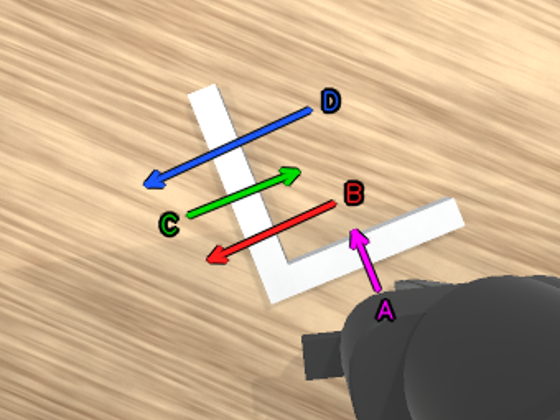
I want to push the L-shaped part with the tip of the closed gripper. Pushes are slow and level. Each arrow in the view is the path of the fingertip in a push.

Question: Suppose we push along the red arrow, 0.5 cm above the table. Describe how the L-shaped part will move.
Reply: It slides along with almost no turn.

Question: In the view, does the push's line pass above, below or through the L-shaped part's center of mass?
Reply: Through it

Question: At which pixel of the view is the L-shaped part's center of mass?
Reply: (301, 215)

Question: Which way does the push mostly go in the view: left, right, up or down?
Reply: left

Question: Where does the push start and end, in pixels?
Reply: From (333, 203) to (210, 259)
